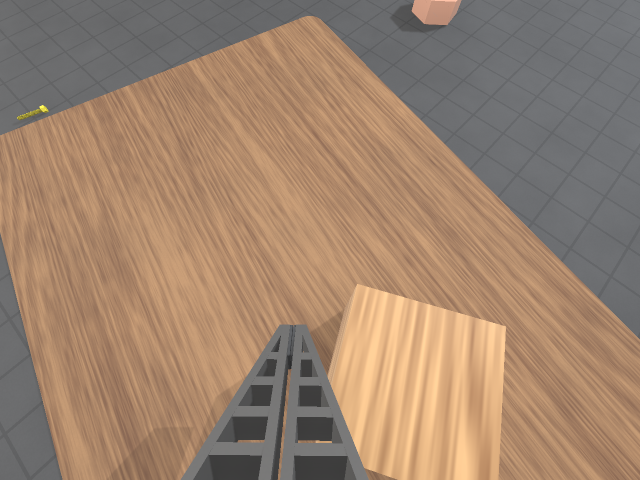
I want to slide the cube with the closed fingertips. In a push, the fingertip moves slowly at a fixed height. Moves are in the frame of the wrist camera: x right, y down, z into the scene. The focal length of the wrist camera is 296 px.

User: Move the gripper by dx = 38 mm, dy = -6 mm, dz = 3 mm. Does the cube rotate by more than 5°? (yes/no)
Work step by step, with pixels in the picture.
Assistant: The push goes from [293, 331] to [382, 314].
In the picture, it goes mostly right.
The center of mass is at [397, 379]. Projected to the push's height, it's at [412, 382].
The push's line passes above the center of mass.
Pushing right, above the center of mass, turns it clockwise.
Answer: yes

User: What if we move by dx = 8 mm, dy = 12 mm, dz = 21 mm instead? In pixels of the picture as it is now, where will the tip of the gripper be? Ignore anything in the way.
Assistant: [312, 344]

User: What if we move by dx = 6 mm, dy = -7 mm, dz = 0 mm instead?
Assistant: [308, 314]
